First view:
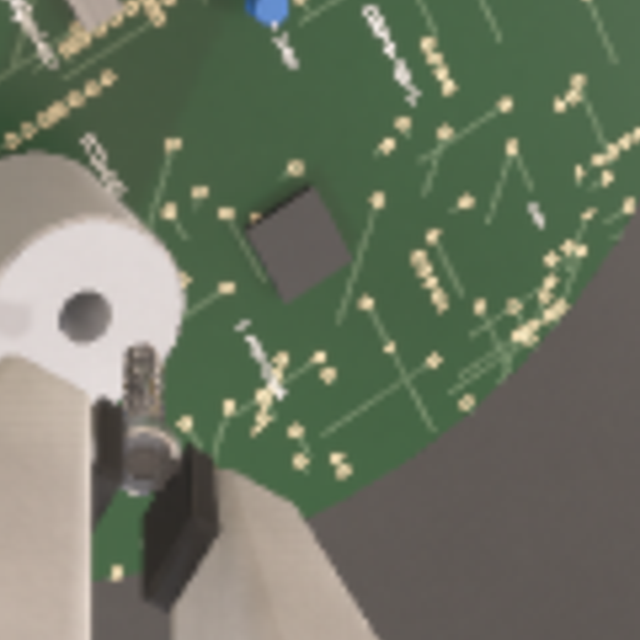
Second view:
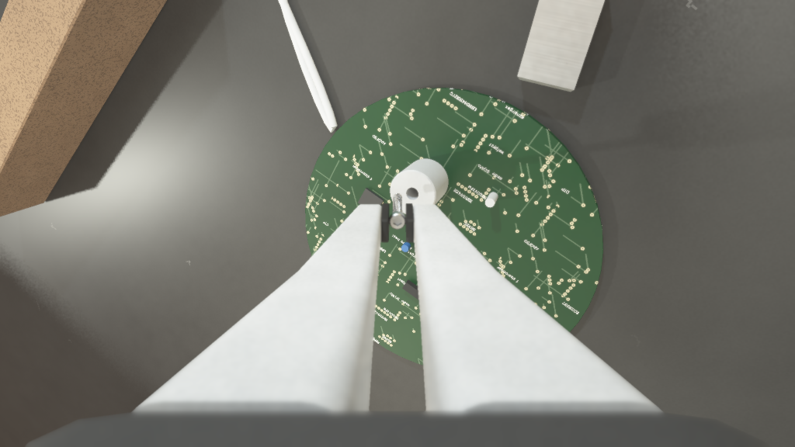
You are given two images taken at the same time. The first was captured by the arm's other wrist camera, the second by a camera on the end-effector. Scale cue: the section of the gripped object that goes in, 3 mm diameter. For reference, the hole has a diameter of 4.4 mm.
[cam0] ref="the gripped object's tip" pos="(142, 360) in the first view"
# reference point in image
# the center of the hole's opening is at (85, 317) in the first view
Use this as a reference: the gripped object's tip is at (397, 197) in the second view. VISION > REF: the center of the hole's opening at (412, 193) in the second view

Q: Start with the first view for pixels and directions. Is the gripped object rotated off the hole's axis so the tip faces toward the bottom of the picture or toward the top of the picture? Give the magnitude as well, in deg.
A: 9° down
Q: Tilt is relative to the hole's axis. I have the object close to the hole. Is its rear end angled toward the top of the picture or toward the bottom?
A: Top
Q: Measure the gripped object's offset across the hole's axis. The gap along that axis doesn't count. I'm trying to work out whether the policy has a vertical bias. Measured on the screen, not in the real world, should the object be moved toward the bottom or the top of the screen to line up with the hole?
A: Top
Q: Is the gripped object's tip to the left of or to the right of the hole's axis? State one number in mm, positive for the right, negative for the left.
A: +2.8
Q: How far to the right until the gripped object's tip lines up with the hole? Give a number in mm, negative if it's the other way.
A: -2.8
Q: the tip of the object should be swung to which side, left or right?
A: left
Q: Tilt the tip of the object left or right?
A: Left
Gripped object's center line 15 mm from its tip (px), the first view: (143, 420)
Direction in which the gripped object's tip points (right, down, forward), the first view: [0.00, -0.34, 0.94]
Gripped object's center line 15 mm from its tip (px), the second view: (397, 211)
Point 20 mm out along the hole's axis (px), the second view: (390, 213)
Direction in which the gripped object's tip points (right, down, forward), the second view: [0.00, -0.34, 0.94]
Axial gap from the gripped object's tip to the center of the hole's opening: 5.2 mm
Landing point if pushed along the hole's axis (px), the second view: (402, 192)
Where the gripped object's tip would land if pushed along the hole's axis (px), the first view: (120, 334)
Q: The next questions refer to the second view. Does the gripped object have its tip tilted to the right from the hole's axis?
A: No
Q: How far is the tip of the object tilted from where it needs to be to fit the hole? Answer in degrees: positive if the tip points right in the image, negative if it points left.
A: -21°
